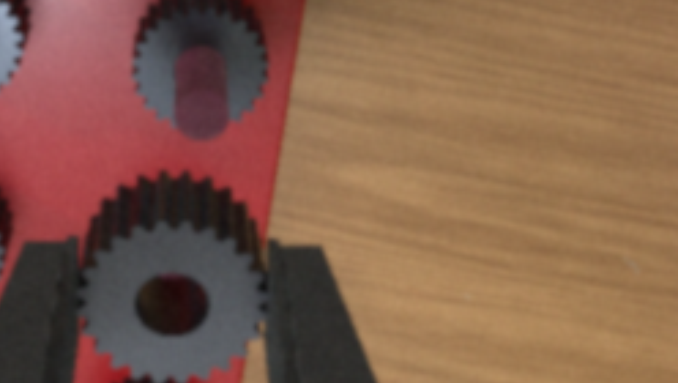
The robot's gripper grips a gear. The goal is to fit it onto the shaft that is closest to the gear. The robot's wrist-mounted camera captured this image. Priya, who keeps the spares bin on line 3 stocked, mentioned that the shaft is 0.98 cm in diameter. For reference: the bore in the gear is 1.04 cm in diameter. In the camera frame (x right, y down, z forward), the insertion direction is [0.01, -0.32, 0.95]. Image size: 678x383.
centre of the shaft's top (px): [202, 121]
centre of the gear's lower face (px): [173, 248]
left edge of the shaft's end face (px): [185, 121]
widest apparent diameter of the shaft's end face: 33 px
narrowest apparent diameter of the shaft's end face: 30 px
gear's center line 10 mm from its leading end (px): [172, 289]
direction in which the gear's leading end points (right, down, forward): [0.01, -0.32, 0.95]
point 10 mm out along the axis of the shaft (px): [202, 149]
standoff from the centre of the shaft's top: 0.0342 m
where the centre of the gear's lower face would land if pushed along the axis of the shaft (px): [174, 136]
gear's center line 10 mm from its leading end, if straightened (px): [172, 289]
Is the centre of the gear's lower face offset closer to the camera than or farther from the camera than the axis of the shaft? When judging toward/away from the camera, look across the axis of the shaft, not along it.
farther
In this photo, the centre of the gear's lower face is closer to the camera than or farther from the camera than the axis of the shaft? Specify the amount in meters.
0.0029 m farther
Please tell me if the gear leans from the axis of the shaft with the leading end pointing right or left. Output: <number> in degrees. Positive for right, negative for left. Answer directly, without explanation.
0
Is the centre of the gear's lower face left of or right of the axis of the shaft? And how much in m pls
0.0048 m left
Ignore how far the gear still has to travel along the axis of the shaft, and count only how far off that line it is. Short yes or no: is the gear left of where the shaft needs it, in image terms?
Yes
